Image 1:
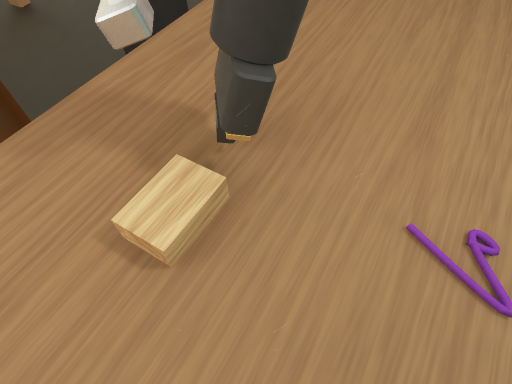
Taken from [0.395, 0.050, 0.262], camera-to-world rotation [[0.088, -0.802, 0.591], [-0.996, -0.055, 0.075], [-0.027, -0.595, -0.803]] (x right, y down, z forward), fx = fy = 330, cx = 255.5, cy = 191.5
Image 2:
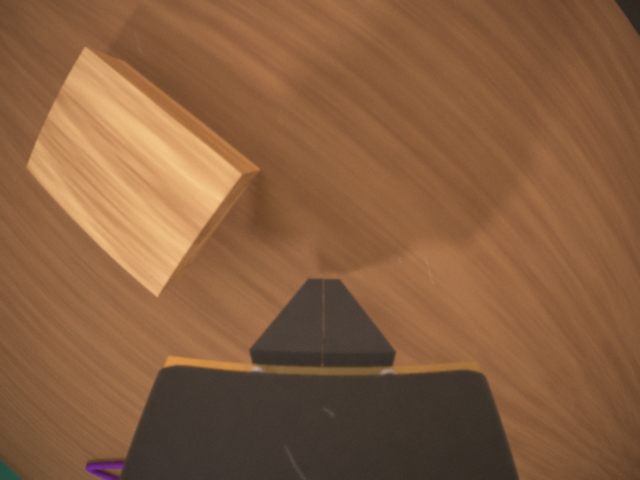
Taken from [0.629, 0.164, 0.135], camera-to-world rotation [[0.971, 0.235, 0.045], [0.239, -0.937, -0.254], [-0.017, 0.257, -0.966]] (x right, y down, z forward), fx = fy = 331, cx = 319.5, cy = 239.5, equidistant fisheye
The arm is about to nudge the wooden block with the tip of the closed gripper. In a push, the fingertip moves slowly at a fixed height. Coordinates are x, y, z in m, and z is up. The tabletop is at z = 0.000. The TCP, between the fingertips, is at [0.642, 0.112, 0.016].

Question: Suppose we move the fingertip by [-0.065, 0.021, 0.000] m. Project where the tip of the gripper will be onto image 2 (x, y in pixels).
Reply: [173, 203]

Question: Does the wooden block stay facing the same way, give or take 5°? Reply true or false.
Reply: true
